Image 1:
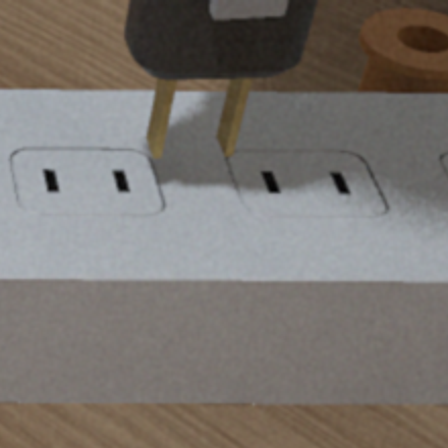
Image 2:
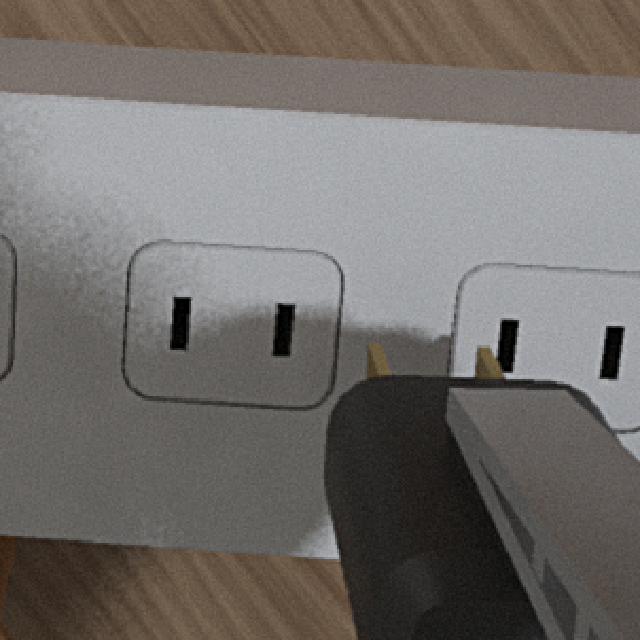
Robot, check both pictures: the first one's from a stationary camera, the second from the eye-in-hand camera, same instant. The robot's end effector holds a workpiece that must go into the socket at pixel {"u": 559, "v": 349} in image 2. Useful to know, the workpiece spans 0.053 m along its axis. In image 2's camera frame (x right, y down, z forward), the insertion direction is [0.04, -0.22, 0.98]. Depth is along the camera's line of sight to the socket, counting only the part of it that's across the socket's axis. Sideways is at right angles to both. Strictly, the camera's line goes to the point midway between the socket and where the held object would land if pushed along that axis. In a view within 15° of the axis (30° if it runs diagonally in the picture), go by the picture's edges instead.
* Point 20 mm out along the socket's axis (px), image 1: [104, 81]
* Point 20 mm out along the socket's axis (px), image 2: [609, 432]

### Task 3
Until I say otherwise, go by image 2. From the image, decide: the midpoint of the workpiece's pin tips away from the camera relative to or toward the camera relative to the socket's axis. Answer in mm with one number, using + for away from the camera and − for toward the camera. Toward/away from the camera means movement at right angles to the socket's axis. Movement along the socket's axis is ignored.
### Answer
-8.3

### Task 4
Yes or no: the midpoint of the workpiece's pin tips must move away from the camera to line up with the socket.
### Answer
Yes
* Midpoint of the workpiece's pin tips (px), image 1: [188, 148]
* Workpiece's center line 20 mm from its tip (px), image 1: [211, 45]
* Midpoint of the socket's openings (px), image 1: [86, 180]

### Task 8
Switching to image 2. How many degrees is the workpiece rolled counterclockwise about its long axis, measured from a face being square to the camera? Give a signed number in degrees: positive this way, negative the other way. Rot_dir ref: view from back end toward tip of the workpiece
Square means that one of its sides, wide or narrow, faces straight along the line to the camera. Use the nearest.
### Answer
-25

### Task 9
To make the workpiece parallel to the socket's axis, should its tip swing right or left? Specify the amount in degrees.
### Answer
Right, 1 degree
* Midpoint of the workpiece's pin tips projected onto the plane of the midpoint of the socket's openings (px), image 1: [180, 180]
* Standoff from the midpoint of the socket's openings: 6.6 mm

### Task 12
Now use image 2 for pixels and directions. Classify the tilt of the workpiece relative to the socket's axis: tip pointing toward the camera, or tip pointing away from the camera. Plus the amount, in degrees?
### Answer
Toward, 1 degree

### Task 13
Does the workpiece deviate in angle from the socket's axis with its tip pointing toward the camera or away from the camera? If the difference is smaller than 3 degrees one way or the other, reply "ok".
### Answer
ok
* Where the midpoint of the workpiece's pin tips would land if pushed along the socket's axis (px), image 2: [416, 343]
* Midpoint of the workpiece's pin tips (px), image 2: [426, 368]
